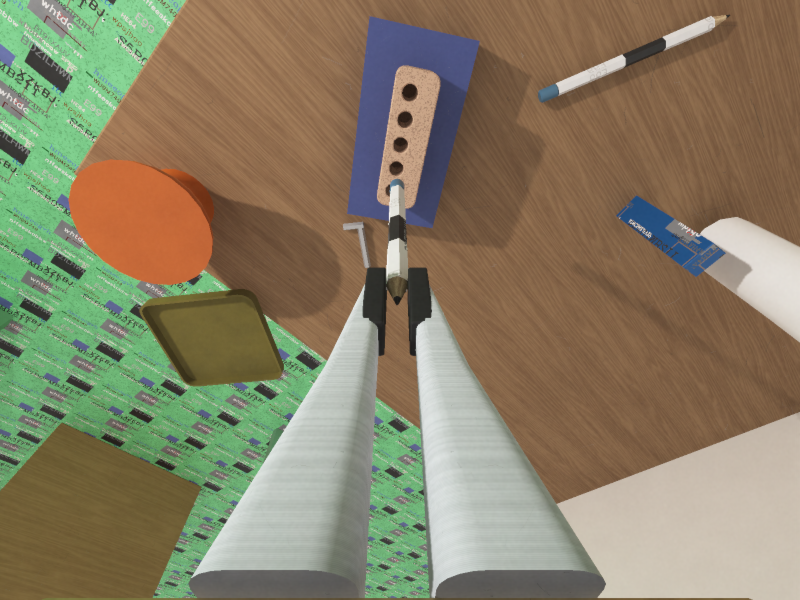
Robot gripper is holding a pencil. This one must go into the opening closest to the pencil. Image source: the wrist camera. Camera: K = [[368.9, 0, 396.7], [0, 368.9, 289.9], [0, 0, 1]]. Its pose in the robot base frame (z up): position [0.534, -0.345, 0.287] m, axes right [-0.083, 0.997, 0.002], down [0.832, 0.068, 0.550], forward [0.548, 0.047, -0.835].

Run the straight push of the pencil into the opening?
Yes. It's lined up and straight, so slide it straight in.
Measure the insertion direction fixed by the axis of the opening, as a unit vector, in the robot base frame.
[0.00, 0.00, -1.00]
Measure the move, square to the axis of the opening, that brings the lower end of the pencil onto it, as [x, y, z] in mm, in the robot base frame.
[-0.2, -0.4, 0.0]
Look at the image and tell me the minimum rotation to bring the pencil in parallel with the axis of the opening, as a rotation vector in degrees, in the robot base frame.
[0, 0, 0]
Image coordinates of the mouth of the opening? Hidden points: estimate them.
(396, 169)
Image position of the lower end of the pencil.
(397, 185)
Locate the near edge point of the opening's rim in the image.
(396, 161)
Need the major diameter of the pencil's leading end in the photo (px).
11
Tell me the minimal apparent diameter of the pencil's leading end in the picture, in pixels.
11
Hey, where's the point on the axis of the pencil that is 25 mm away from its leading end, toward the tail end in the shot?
(397, 198)
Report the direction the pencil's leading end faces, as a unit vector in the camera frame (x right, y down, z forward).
[0.00, -0.55, 0.83]
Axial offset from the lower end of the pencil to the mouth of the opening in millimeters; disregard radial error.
Can't tell exactly at this size: roughly 22 to 51 mm. A closer look would help.
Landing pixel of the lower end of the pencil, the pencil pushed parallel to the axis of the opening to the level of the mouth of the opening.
(397, 169)
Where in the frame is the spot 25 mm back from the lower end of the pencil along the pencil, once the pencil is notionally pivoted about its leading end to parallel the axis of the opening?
(397, 198)
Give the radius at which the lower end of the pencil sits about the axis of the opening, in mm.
0.5
